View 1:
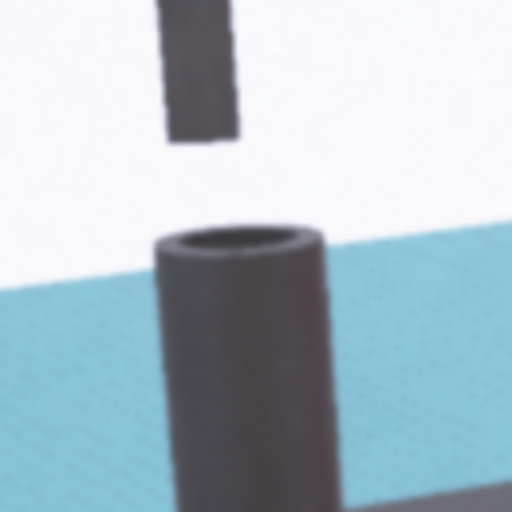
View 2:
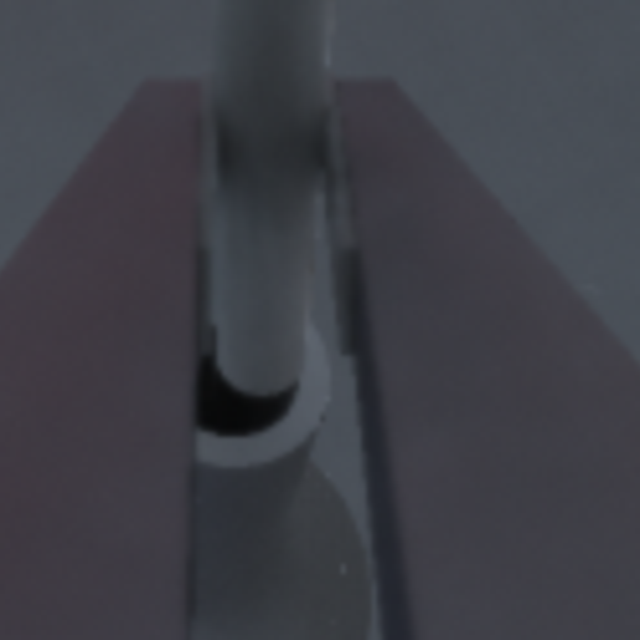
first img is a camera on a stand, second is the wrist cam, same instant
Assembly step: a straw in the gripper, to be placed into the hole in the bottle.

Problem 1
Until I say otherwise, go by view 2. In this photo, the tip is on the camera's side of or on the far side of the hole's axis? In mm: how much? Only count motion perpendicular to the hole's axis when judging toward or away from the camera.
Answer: Camera's side, 2.1 mm

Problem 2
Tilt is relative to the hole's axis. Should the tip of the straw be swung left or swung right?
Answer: It should be swung left.

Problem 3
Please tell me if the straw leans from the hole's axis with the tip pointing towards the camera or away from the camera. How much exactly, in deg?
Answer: Away, 1.5°

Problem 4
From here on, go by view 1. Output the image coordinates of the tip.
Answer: [204, 142]

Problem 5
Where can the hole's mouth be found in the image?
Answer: [238, 238]

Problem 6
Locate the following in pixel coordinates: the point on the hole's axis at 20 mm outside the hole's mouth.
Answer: [222, 43]

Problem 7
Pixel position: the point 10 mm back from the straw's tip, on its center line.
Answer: [196, 43]

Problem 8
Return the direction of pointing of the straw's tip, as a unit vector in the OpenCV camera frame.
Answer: [0.04, 0.95, 0.30]

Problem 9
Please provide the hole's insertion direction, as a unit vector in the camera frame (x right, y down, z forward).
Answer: [0.04, 0.92, 0.38]

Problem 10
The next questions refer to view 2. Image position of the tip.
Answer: [261, 352]

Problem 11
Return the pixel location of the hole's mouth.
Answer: [231, 372]

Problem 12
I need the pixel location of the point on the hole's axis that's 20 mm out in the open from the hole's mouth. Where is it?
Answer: [253, 278]

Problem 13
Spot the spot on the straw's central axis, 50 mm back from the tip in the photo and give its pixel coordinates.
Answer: [271, 62]

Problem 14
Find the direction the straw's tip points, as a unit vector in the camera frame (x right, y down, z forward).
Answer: [0.00, 0.57, 0.82]

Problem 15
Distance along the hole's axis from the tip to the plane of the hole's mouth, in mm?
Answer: 10.3 mm

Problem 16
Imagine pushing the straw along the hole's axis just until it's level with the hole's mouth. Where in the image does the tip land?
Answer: [249, 398]

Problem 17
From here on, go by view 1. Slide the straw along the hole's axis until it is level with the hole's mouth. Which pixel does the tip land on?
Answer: [212, 242]

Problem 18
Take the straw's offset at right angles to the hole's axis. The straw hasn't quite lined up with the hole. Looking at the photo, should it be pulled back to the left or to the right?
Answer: It should be pulled back to the right.

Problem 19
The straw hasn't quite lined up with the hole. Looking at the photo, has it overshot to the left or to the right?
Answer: It has overshot to the left.
